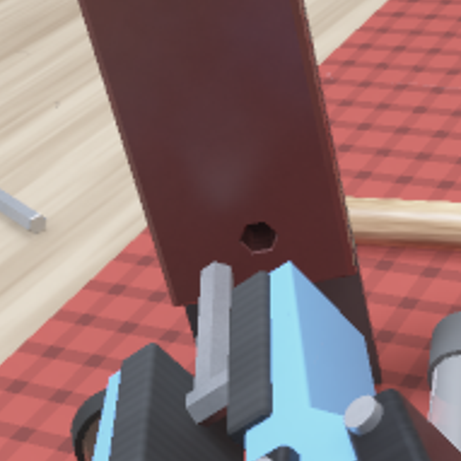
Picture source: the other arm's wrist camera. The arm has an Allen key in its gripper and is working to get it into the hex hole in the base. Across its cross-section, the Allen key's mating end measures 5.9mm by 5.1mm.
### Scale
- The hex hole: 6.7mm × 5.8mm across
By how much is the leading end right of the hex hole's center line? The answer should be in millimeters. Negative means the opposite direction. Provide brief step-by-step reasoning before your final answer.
Leading end at (217, 274), hex hole at (258, 237)
Gap along the axis ≈ 10.9 mm
Pushed straight in, it lands at (220, 240)
Its miss has a component of 38.6 px left
Scale that way ≈ 5.63 px/mm
Offset = 38.6 / 5.63 = 6.9 mm
=> -6.9
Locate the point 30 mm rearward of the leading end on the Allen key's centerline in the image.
(212, 390)
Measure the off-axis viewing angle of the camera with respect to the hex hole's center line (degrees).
33 degrees
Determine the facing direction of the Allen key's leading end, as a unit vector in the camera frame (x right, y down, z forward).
[-0.14, -0.54, 0.83]
